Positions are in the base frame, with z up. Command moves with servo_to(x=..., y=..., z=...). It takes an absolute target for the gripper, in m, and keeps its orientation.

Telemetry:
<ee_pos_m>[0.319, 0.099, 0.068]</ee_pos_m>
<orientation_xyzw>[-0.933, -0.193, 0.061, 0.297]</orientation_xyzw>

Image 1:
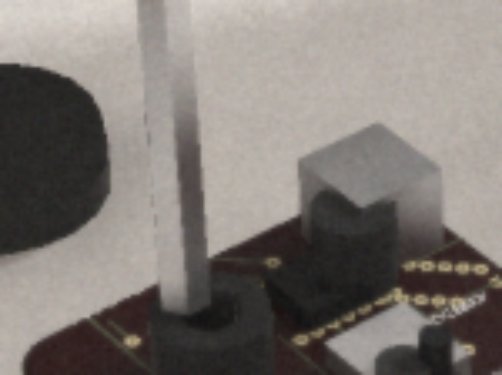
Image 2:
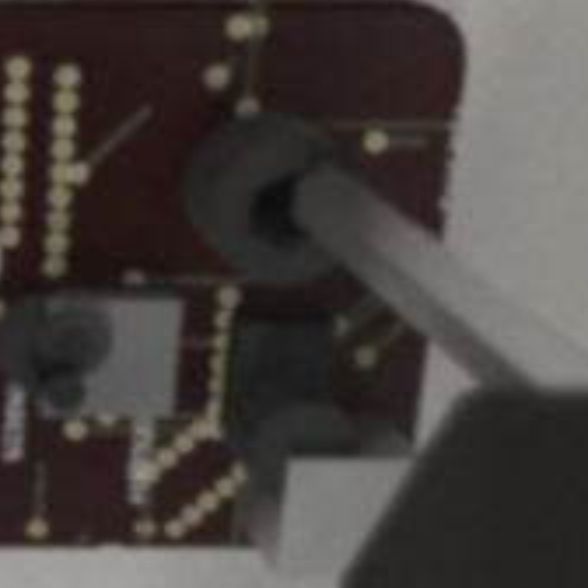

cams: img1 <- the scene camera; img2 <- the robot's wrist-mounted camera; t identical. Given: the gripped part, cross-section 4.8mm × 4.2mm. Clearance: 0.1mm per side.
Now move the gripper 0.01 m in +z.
servo_to(x=0.319, y=0.099, z=0.078)
